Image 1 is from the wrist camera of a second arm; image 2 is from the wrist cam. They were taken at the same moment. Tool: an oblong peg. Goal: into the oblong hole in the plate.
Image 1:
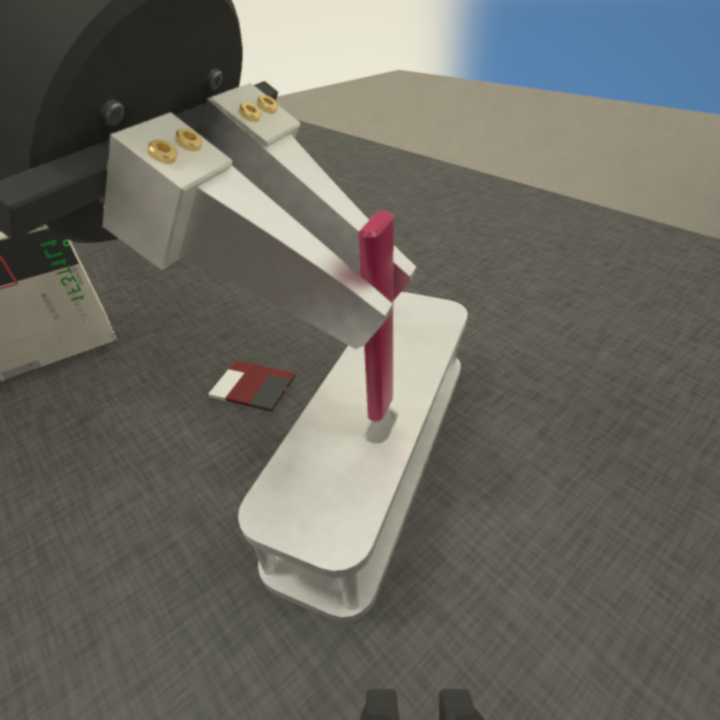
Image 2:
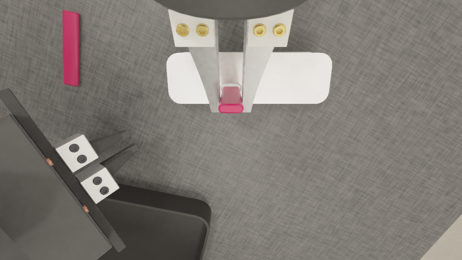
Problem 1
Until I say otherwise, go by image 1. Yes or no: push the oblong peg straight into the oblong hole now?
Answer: Yes. It's lined up and straight, so push it straight in.
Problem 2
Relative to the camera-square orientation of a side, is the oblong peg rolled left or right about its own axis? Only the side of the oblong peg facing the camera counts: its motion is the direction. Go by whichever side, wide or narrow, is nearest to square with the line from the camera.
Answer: Left
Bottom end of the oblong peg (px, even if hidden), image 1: [380, 408]
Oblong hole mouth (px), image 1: [380, 424]
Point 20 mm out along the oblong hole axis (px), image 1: [379, 378]
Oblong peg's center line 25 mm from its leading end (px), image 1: [379, 345]
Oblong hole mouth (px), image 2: [231, 88]
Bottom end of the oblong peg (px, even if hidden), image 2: [231, 89]
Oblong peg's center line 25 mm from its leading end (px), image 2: [231, 95]
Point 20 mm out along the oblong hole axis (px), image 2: [231, 92]
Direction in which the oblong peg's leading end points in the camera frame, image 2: [0.00, -0.32, 0.95]
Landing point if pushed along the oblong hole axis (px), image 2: [231, 88]
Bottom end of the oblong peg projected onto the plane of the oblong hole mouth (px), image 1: [380, 424]
